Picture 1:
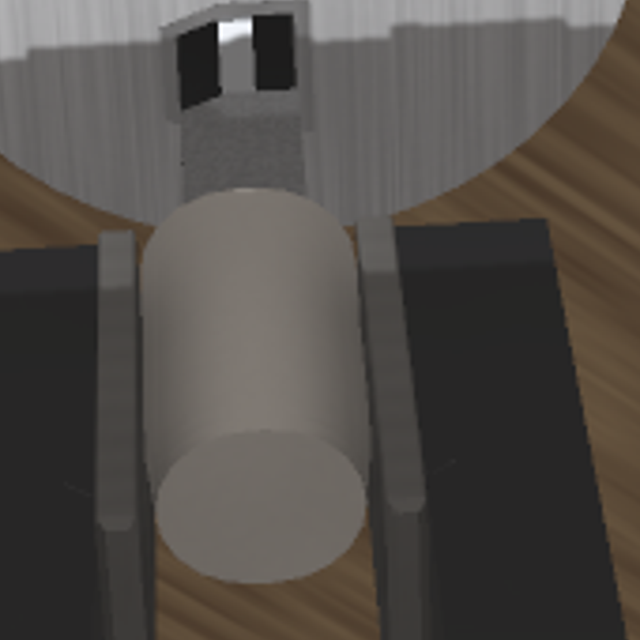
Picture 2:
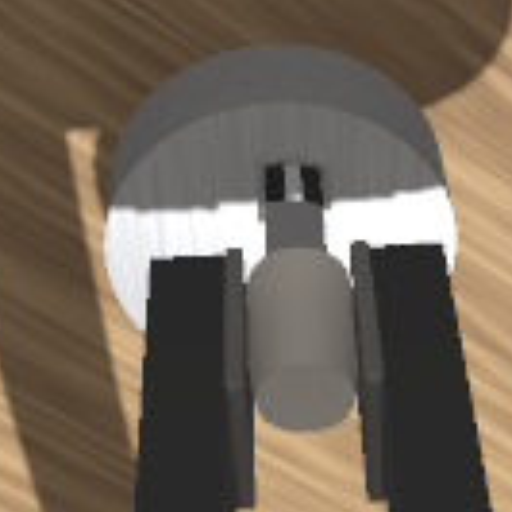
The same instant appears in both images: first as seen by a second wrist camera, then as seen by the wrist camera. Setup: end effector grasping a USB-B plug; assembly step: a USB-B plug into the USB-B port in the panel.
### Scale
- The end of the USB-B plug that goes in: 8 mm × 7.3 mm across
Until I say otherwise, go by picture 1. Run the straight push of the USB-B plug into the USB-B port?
Yes. It's lined up and straight, so slide it straight in.
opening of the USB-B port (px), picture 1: (237, 70)
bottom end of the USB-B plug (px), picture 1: (241, 143)
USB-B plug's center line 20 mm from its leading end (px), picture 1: (252, 354)
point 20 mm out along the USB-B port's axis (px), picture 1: (248, 265)
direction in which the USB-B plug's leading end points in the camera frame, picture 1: [-0.05, -0.45, 0.89]
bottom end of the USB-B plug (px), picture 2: (295, 224)
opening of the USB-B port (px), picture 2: (293, 188)
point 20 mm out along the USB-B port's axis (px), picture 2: (298, 284)
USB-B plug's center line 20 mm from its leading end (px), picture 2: (301, 326)
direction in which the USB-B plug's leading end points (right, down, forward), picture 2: [-0.05, -0.45, 0.89]
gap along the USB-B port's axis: 7.8 mm
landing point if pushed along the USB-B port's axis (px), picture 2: (293, 188)
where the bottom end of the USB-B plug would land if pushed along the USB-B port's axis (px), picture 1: (237, 70)
